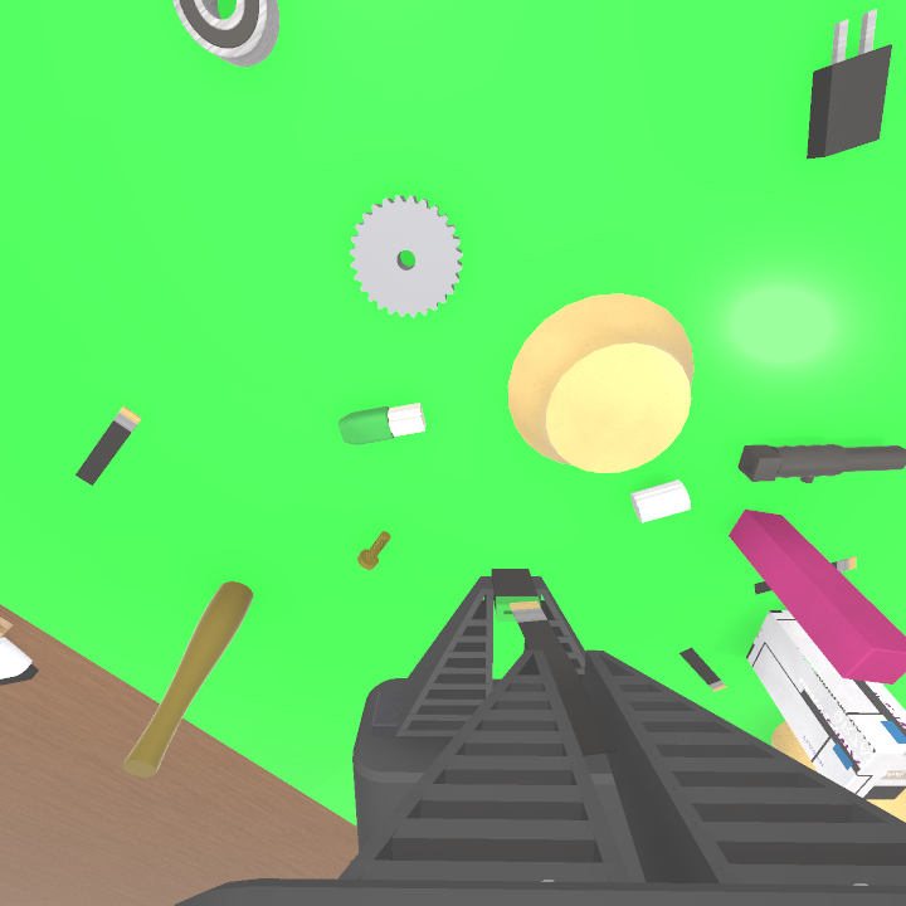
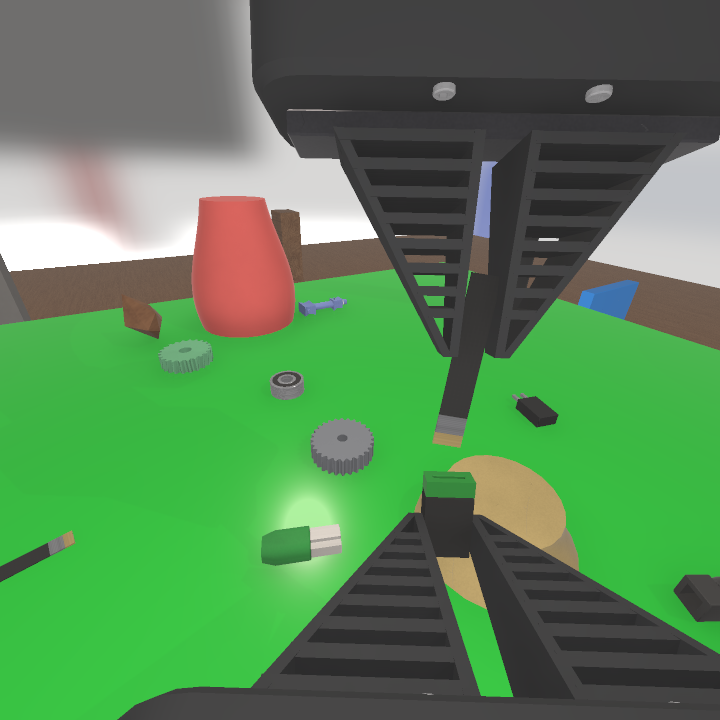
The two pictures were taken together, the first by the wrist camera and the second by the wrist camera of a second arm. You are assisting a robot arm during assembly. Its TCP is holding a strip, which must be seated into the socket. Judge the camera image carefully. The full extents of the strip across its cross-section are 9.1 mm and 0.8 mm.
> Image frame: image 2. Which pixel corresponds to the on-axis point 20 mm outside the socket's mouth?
(454, 415)
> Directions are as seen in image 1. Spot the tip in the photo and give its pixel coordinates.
(523, 603)
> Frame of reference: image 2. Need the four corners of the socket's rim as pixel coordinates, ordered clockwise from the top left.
(433, 475), (464, 476), (465, 478), (433, 477)
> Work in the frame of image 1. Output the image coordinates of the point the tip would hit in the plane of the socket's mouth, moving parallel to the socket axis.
(520, 592)
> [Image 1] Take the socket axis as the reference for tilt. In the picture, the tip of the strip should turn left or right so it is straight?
right
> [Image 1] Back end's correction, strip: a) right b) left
b
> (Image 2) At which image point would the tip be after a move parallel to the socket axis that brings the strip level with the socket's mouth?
(444, 464)
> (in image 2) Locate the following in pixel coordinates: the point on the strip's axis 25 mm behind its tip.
(463, 371)
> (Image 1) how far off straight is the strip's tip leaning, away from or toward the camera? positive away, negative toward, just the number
-3°
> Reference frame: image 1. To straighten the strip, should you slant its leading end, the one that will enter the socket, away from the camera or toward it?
away
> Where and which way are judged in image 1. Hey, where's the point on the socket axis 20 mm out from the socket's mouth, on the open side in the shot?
(527, 651)
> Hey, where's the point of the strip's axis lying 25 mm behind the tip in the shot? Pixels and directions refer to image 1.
(549, 655)
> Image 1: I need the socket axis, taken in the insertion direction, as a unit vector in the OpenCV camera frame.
[0.01, -0.22, 0.98]
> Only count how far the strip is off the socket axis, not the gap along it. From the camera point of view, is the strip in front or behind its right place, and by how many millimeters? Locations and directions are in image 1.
In front, 7.5 mm
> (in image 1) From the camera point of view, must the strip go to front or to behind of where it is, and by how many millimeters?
To behind, 7.5 mm
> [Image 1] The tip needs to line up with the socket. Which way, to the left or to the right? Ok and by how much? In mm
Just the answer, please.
2.3 mm left
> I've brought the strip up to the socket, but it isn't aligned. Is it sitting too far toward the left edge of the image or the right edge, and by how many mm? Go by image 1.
The right edge, 2.3 mm
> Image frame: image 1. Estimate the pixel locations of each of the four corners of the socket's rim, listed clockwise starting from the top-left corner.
(504, 611), (532, 611), (532, 614), (504, 614)
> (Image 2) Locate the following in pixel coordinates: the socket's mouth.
(449, 476)
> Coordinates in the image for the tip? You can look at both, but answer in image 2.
(446, 444)
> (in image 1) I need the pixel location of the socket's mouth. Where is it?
(518, 613)
